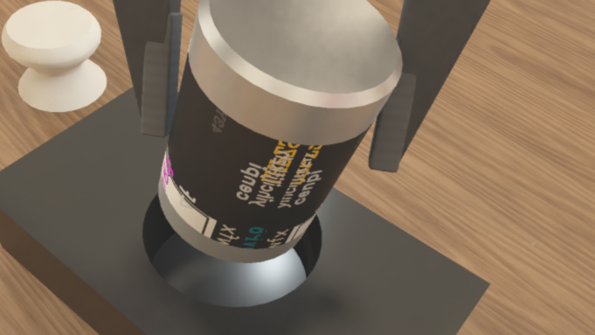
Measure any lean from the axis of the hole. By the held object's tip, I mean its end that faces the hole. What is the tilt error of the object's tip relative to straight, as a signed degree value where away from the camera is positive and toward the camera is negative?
+2°
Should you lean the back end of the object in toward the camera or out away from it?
away
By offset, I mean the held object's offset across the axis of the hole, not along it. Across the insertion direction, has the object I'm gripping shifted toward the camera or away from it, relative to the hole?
It has shifted away from the camera.
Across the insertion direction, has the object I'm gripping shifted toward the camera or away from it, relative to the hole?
It has shifted away from the camera.
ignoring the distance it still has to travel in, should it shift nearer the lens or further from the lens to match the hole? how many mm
nearer the lens, 7.5 mm
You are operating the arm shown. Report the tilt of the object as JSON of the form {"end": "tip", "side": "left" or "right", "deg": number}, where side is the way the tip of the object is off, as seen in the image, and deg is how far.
{"end": "tip", "side": "left", "deg": 11}
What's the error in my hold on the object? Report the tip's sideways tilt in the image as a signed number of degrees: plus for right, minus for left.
-11°
